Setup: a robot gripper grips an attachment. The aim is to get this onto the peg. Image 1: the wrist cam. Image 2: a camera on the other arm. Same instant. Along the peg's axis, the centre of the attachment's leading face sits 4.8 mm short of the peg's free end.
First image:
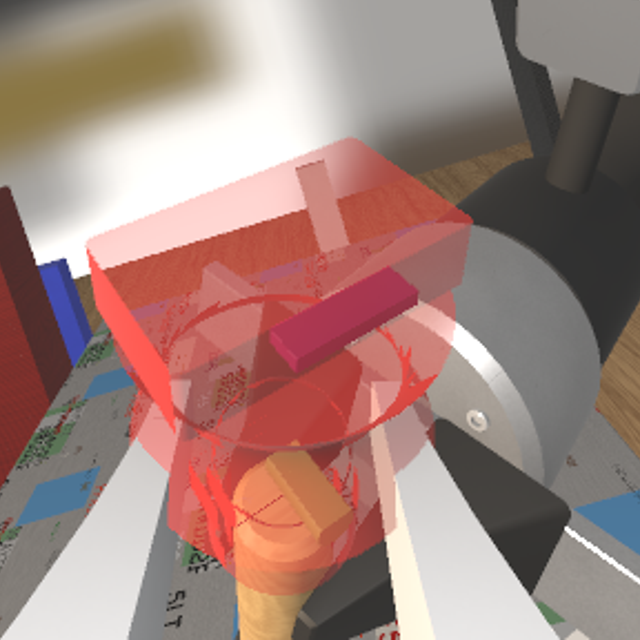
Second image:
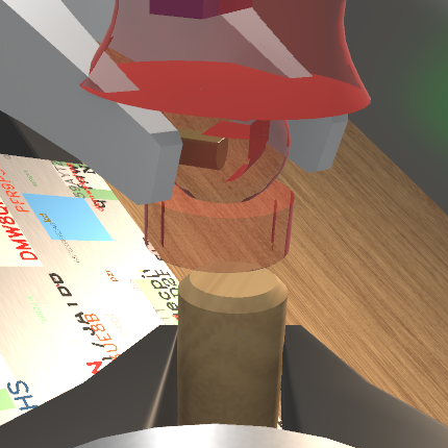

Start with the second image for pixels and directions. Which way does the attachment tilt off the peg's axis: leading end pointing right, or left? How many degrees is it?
Left, 1°
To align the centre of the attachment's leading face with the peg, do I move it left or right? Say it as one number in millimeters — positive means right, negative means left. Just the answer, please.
+3.1
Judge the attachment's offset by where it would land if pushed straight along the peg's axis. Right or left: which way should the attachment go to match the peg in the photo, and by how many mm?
Right, 3.1 mm
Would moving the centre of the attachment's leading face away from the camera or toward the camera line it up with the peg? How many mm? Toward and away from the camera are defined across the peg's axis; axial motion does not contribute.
Toward, 4.5 mm
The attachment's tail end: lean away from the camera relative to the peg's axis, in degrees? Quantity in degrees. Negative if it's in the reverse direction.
-2
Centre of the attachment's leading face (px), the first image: [281, 515]
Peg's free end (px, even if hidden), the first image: [284, 500]
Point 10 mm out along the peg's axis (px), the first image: [284, 468]
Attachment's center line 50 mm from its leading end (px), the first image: [282, 305]
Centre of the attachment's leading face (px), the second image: [217, 242]
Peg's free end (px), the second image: [233, 278]
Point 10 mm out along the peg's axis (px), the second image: [235, 224]
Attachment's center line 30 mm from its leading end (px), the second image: [226, 69]
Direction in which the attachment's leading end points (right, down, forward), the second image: [-0.07, 0.90, 0.43]
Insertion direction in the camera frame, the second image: [-0.05, 0.91, 0.41]
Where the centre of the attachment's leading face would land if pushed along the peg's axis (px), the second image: [216, 267]
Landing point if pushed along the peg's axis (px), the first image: [281, 530]
